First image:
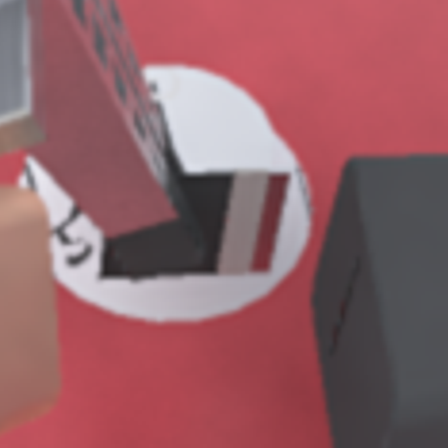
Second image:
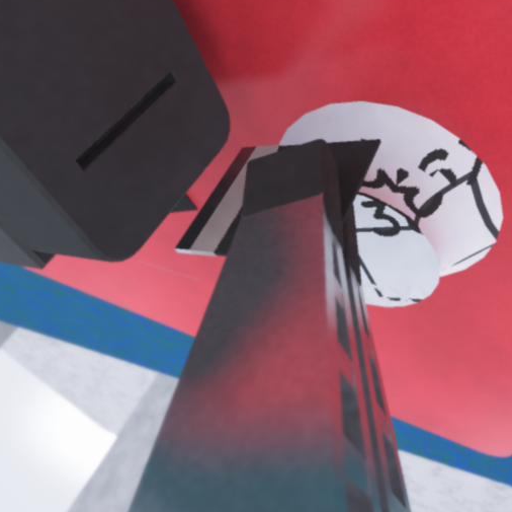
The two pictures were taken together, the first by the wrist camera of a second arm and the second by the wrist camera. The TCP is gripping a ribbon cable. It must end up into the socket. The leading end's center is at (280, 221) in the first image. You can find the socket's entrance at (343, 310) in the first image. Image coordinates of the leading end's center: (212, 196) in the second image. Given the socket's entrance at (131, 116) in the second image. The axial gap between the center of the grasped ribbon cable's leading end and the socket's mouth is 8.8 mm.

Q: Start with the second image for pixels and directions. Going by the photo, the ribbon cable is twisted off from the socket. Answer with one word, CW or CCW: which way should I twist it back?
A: CW
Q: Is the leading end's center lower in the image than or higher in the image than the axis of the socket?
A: lower
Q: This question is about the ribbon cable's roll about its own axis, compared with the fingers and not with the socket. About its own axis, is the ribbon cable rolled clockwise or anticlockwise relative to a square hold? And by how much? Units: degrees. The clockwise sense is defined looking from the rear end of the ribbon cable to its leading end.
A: 0 degrees
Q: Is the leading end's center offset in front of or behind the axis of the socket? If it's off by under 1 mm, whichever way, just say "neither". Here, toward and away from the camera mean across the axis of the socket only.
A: behind
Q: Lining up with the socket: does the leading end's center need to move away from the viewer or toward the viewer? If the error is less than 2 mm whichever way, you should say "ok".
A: toward
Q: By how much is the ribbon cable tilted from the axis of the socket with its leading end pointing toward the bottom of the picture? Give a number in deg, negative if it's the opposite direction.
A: +1
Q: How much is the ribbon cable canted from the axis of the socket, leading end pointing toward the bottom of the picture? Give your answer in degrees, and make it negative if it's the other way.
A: +1
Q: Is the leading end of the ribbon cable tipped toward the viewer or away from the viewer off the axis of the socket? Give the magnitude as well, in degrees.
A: away, 3 degrees
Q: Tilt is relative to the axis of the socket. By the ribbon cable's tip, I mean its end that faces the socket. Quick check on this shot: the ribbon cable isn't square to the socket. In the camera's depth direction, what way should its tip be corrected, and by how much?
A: Toward the camera, 3°
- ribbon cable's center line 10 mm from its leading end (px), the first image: (225, 224)
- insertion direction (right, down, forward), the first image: [1.00, -0.02, 0.01]
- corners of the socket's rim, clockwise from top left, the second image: (76, 160), (171, 71), (177, 81), (84, 170)
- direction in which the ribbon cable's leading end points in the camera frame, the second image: [-0.82, -0.03, 0.57]
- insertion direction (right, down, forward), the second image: [-0.85, -0.05, 0.53]
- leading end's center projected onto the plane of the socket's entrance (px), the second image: (180, 195)
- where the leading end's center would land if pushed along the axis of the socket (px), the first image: (328, 220)
